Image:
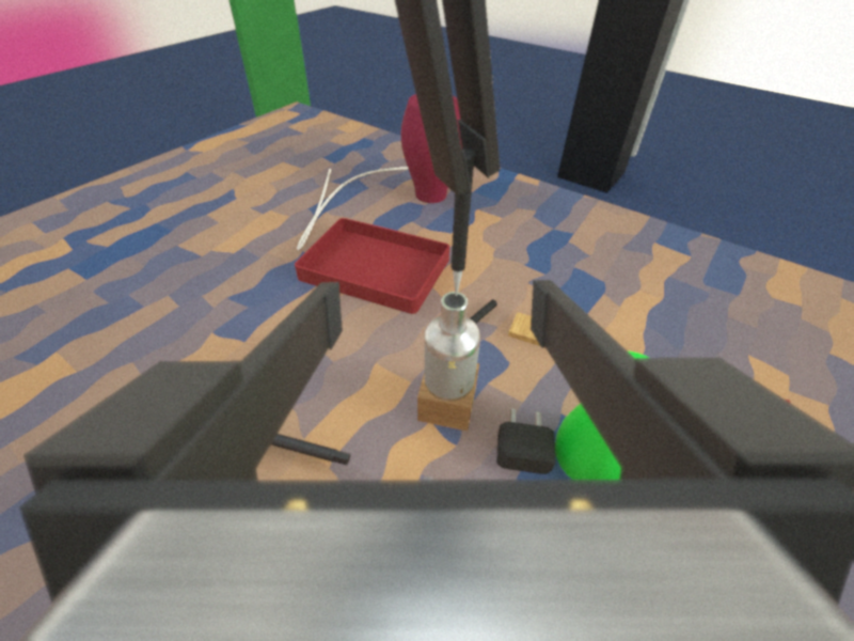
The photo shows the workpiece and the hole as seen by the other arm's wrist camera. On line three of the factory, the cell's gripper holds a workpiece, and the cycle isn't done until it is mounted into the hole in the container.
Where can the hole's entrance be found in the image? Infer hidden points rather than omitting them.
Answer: [454, 300]
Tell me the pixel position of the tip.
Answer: [456, 294]
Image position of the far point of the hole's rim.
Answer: [455, 293]
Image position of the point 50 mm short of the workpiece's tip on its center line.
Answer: [460, 226]
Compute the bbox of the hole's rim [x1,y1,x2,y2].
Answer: [443, 293, 465, 308]
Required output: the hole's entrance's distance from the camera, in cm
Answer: 28.0 cm
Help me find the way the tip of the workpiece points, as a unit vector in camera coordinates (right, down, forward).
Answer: [0.00, 0.65, 0.76]
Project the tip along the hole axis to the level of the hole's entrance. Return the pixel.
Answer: [455, 304]
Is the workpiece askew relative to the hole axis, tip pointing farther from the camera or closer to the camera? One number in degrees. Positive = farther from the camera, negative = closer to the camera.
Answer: 0
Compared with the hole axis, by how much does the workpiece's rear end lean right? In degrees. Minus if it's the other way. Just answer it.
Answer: 0
